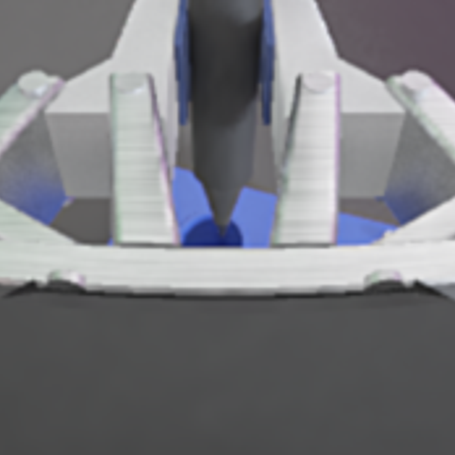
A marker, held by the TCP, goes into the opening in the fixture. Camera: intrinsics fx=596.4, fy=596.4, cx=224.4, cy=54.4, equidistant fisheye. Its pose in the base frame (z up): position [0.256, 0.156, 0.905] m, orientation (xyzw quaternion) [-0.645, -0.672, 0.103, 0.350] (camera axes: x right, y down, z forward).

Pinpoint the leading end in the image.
(221, 234)

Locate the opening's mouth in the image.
(212, 240)

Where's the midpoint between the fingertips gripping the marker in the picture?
(224, 32)

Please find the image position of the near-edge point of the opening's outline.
(211, 268)

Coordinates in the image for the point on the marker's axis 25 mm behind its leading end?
(222, 162)

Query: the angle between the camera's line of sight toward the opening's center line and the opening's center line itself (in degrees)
27

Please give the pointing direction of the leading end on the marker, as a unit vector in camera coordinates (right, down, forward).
[-0.01, 0.84, 0.54]

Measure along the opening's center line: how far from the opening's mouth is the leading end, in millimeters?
13 mm

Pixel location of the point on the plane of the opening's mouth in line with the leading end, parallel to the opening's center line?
(221, 256)

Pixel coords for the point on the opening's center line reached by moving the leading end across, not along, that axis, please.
(212, 217)

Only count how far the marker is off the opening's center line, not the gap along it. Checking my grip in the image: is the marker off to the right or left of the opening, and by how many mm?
Right, 3 mm

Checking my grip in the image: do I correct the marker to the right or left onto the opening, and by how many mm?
Left, 3 mm

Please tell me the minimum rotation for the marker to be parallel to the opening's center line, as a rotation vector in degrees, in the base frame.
[1, 11, 4]

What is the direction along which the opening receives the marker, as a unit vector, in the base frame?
[0.14, 0.31, -0.94]

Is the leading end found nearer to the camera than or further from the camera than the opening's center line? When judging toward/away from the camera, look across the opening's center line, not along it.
Nearer

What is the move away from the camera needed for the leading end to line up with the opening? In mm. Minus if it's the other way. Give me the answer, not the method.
5

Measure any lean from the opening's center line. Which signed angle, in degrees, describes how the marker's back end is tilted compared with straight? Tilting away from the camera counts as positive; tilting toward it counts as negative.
+12°

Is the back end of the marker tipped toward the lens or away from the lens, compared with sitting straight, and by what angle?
Away from the lens, 12°

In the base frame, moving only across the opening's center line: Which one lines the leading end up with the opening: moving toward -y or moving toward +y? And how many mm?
2 mm -y
